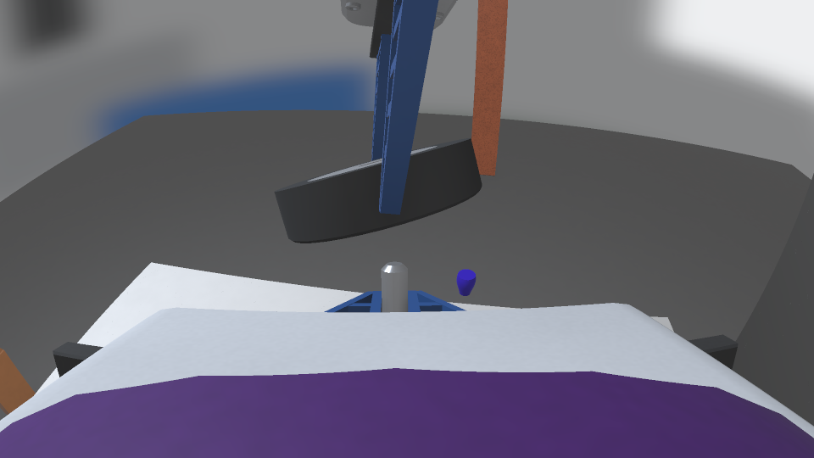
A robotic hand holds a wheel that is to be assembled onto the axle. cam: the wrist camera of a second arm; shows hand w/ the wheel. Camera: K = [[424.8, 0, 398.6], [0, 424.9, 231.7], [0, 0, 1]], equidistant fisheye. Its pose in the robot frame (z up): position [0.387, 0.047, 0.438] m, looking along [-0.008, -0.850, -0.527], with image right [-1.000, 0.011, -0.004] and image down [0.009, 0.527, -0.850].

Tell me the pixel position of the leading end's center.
(384,210)

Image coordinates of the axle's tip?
(394,263)

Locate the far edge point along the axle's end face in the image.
(394,261)

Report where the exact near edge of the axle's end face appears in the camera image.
(394,266)

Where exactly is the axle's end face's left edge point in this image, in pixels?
(386,263)

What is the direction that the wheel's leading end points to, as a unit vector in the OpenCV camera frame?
[0.25, 0.95, 0.20]

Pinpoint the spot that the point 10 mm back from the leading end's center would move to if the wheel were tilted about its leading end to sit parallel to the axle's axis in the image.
(384,175)

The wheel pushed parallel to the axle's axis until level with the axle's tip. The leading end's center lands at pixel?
(385,256)

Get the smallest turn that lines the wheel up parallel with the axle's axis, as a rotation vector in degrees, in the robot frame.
[1, -13, -5]

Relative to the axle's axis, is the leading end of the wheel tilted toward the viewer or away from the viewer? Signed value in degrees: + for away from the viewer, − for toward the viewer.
0.4

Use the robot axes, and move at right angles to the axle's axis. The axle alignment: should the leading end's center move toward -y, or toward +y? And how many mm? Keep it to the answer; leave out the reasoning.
+y, 7.7 mm

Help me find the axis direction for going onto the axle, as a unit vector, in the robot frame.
[0.00, 0.35, -0.94]

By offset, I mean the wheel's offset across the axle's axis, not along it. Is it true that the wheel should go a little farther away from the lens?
No

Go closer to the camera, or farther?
Closer.

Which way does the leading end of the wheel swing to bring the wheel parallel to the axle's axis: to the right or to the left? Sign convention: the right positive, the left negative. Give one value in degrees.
-14.3

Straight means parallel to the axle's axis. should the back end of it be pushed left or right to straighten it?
right

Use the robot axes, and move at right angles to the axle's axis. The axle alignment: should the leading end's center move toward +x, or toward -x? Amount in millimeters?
-x, 2.6 mm

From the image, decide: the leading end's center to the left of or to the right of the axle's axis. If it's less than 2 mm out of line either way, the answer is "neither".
Left
